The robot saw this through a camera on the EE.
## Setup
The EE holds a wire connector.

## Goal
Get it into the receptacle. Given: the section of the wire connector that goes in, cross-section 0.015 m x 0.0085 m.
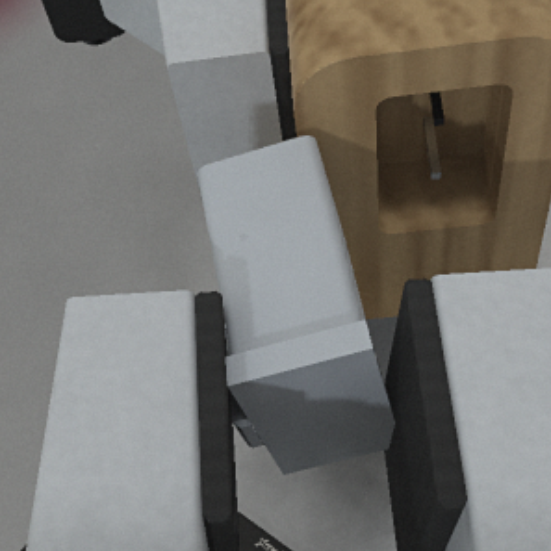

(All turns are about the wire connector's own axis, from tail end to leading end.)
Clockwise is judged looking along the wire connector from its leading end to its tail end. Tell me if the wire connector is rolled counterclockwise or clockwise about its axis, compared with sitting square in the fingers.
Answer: clockwise
